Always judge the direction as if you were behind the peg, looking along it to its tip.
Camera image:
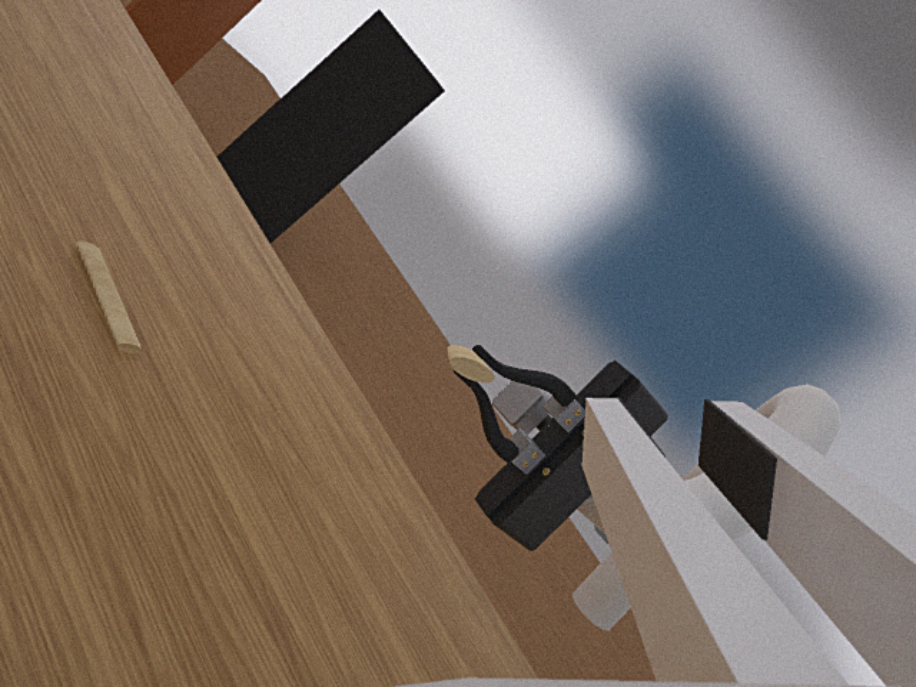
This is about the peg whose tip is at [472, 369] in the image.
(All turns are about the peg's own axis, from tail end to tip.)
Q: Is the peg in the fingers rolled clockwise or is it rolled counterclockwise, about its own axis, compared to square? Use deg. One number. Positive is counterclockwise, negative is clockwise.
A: -21

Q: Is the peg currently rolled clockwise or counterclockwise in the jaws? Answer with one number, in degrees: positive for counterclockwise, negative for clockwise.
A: -21
